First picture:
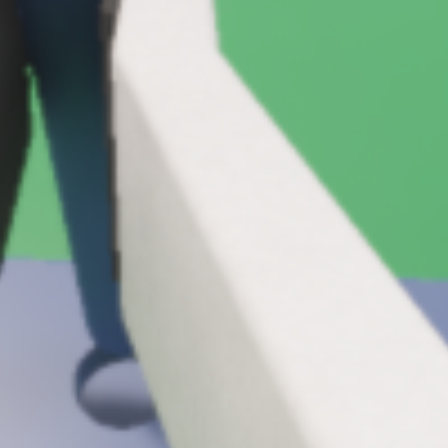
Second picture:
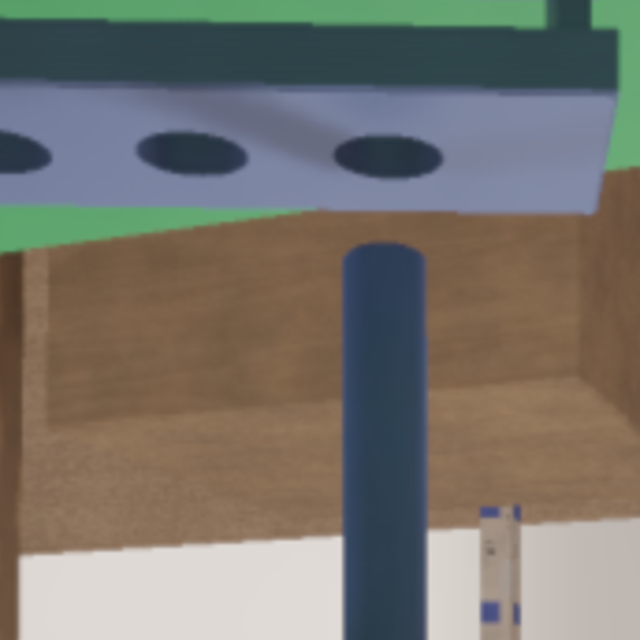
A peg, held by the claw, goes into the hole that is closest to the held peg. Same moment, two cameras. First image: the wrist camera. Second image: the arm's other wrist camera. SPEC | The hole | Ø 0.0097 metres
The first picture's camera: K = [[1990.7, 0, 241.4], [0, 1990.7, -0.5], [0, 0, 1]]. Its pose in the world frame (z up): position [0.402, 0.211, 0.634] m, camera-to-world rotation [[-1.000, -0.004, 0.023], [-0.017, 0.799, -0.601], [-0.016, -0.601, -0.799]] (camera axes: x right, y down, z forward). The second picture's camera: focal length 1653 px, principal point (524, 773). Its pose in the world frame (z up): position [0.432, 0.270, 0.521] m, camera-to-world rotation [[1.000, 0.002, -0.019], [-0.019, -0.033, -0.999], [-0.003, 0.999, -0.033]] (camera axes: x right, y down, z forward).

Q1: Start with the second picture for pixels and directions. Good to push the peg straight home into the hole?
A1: No. Tilt the peg's back end 2 deg further from the camera, pivoting on its tip. Move the peg 2.3 mm nearer to the camera. Then guide it straight in.
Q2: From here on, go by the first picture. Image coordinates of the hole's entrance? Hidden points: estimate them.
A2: (124, 381)
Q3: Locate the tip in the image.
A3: (126, 319)
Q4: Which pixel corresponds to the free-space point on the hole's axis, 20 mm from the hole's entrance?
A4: (109, 277)
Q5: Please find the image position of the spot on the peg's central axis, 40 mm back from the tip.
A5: (85, 88)
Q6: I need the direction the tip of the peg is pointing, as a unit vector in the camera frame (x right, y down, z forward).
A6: [0.03, 0.57, 0.82]
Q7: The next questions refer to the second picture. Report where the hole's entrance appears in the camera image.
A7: (388, 157)
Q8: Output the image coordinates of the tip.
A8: (384, 256)
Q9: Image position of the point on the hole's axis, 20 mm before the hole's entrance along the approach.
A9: (387, 383)
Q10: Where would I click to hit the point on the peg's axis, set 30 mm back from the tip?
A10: (385, 589)
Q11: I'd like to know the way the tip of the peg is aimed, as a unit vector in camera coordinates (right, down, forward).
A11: [-0.01, -1.00, 0.08]
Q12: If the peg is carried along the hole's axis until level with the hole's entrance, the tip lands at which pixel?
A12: (385, 168)
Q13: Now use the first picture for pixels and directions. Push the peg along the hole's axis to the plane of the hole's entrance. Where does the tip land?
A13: (131, 359)
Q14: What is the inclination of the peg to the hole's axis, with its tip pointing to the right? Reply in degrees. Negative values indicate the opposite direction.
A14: 1
